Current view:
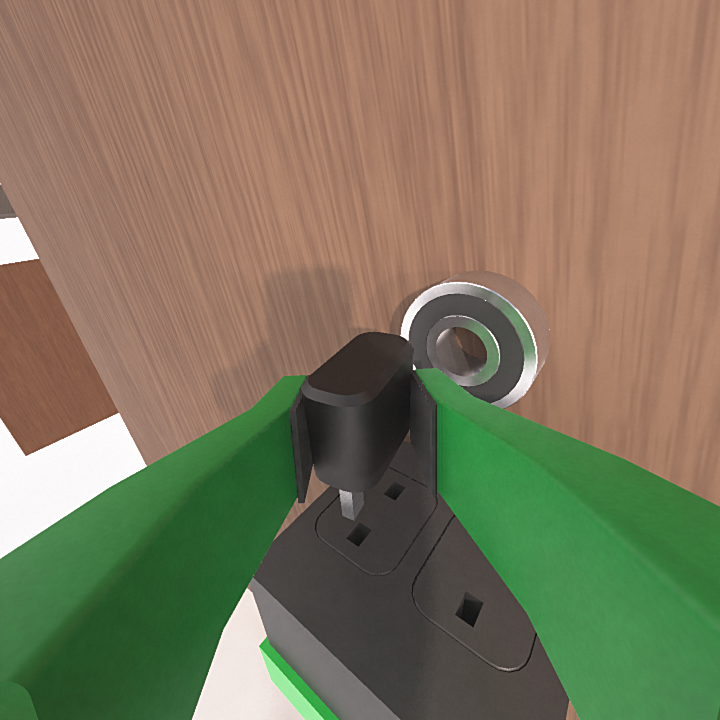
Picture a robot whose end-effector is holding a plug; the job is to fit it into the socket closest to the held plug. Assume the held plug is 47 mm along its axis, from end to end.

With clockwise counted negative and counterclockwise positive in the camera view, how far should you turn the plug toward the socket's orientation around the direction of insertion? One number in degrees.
-10°

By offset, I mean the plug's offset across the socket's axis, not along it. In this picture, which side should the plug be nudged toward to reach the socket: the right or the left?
It should be nudged toward the right.

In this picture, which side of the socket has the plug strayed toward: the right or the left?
It has strayed toward the left.

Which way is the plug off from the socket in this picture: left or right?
left

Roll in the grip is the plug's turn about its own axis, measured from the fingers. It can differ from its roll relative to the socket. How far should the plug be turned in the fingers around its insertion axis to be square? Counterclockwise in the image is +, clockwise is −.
29°

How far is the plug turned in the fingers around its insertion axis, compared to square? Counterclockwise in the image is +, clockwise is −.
-29°

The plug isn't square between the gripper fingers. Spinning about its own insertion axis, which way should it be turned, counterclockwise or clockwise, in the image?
counterclockwise

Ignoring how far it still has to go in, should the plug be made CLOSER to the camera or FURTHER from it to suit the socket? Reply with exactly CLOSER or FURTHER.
FURTHER

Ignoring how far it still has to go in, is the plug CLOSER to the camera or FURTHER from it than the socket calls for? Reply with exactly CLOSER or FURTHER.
CLOSER

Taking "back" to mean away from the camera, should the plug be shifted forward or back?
back
